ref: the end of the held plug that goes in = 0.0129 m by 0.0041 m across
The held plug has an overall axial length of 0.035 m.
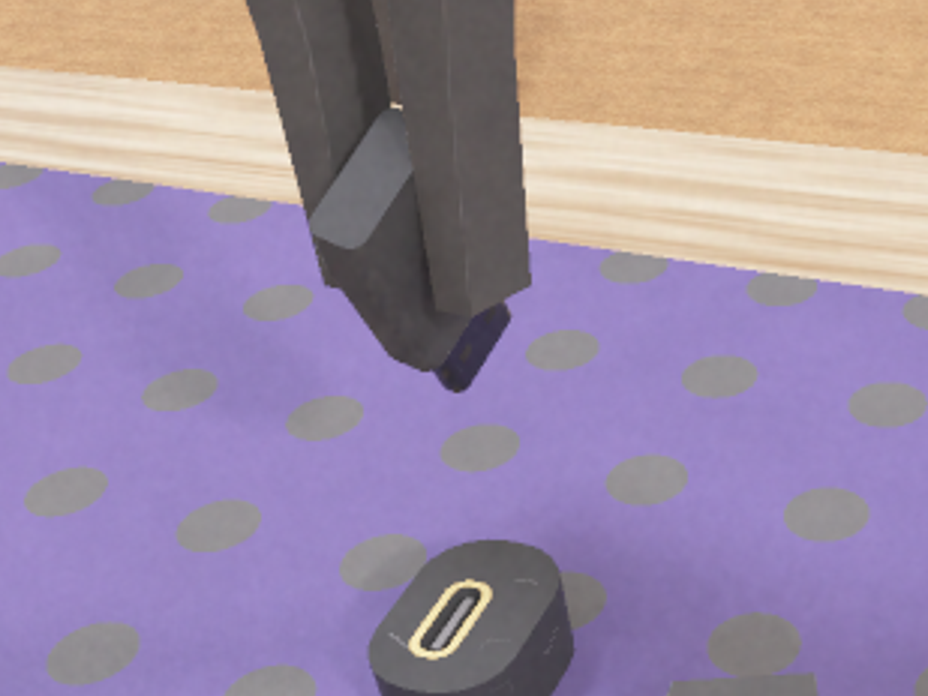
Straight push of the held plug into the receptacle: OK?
No. Swing the held plug's upper end 11° right and 26° away from the camera, pivoting on its tip. Turn it 12° counterclockwise, as seen from its upper end. Shift the held plug 11.6 mm left and 4.8 mm toward the camera. Then guide it straight in.

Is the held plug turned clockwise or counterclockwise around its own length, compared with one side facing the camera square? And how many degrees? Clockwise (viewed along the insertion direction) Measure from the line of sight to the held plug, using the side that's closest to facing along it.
Counterclockwise, 31°
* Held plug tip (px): x=476, y=348
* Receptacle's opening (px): x=451, y=618
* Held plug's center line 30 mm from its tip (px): x=390, y=206
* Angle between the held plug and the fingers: 38°
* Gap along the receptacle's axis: 37.4 mm
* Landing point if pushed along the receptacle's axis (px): x=528, y=577
